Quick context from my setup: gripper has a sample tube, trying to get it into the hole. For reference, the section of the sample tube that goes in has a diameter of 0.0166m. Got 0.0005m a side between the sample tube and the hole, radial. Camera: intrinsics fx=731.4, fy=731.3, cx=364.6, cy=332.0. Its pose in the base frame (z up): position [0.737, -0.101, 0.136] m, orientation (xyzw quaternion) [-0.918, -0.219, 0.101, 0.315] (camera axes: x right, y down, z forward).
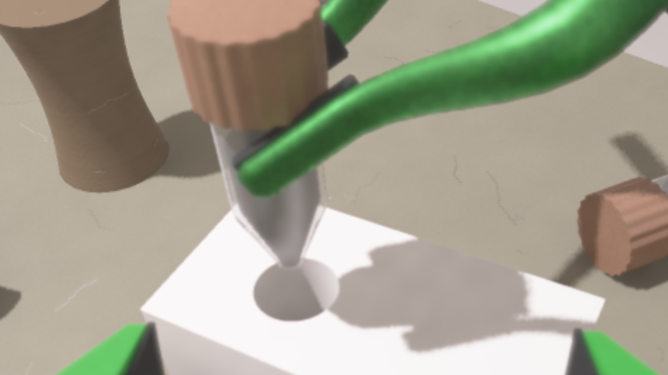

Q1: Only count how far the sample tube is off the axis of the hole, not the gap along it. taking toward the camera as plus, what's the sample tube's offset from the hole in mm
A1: +4 mm

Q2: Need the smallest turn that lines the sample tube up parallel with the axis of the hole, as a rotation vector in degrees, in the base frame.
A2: [0, 0, 0]

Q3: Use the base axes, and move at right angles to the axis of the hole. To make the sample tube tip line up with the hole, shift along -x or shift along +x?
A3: -x

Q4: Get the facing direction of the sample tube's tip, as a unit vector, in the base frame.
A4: [0.00, 0.00, -1.00]

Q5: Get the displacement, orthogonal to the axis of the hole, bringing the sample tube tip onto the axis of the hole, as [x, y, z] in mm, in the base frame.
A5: [-2.2, 2.8, 0.0]

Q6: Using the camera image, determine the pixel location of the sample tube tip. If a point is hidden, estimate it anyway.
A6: (290,263)

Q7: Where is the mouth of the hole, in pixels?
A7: (295,288)

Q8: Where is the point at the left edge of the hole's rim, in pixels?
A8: (252,296)

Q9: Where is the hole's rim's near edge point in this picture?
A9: (301,321)

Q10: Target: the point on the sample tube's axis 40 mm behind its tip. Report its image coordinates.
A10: (256,70)

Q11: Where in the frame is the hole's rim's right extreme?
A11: (338,281)

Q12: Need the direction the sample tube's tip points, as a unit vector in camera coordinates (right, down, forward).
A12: [0.05, 0.63, 0.78]

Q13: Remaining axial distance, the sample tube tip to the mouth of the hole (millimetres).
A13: 11 mm

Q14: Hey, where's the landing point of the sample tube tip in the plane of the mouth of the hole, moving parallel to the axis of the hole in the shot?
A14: (297,301)

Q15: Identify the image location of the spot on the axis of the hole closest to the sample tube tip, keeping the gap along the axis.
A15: (288,249)
